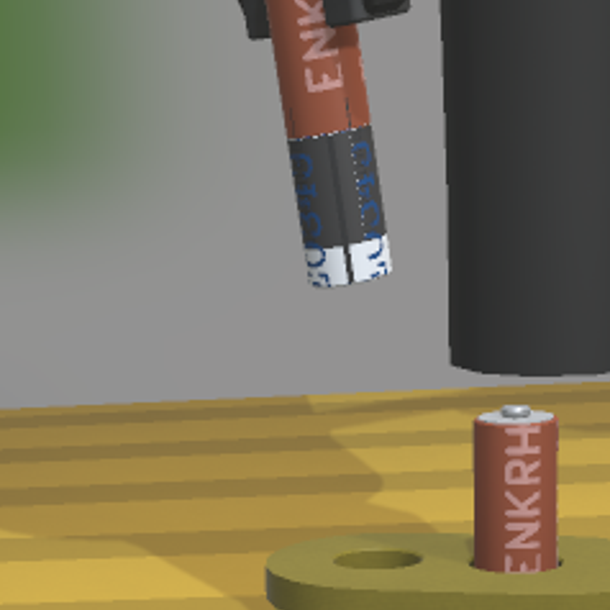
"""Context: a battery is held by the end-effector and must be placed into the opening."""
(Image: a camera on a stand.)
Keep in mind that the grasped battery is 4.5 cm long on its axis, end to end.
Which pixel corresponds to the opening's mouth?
x=377, y=558

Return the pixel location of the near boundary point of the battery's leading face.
x=351, y=285

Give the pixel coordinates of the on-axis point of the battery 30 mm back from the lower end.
x=315, y=39

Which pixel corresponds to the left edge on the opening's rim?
x=332, y=559

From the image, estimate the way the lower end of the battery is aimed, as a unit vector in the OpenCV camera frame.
[0.19, 0.94, 0.28]

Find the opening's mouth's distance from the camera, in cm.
25.5 cm

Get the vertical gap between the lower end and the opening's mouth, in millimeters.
37 mm

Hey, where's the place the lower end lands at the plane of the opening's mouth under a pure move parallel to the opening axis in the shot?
x=355, y=562

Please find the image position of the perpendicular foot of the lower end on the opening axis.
x=373, y=277

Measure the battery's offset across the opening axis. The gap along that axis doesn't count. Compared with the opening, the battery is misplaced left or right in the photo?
Left

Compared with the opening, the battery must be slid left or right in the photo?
Right

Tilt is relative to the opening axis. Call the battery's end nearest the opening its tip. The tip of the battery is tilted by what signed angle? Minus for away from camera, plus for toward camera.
-3.4°

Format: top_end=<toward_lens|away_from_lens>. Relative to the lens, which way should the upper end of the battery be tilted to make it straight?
top_end=away_from_lens

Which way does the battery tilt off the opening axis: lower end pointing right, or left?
right

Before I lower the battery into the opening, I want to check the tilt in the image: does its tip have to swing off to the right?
No

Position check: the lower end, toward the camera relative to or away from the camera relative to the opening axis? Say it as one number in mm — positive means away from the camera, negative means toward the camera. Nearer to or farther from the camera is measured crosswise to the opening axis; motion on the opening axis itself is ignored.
-2
